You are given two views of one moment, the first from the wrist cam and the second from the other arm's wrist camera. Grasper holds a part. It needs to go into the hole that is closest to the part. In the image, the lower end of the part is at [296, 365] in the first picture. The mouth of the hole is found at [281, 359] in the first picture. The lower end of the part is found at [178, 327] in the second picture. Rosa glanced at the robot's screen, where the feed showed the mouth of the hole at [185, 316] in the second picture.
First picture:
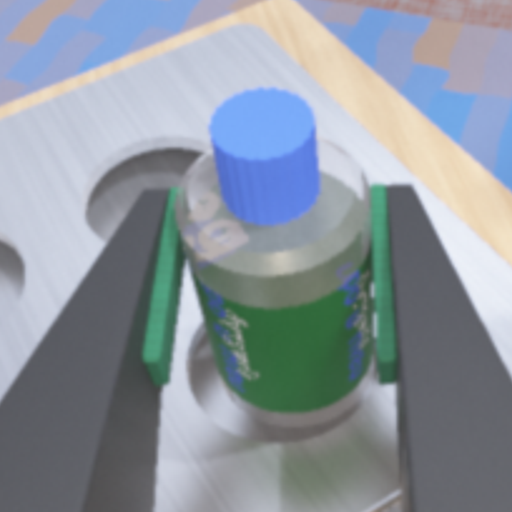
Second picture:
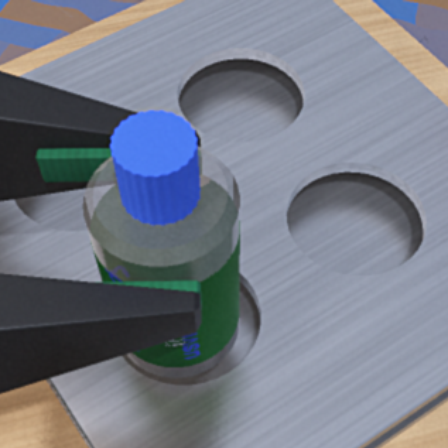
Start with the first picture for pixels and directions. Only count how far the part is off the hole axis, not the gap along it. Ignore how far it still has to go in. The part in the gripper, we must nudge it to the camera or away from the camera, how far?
Away from the camera, 1.9 mm.
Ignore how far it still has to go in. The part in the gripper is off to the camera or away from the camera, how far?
To the camera, 1.9 mm.
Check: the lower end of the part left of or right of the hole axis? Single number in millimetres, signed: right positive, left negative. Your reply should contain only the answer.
2.4
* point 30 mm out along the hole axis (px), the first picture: [263, 253]
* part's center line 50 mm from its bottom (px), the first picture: [267, 166]
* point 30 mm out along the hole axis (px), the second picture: [176, 236]
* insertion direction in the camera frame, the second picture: [-0.01, 0.46, 0.89]
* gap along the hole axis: 0.2 mm
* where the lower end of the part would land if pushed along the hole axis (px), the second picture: [179, 327]
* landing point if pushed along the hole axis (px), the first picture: [296, 366]
